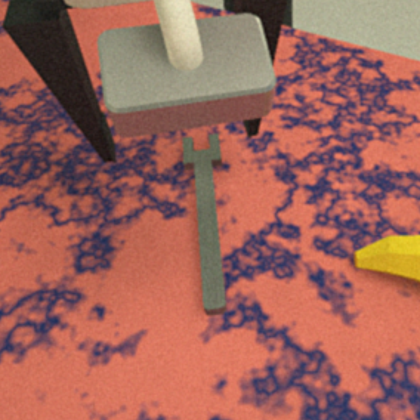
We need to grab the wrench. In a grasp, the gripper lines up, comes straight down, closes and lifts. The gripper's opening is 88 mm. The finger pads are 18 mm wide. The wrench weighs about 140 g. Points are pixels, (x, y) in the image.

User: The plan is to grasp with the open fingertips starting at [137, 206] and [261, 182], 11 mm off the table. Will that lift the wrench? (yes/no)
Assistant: no
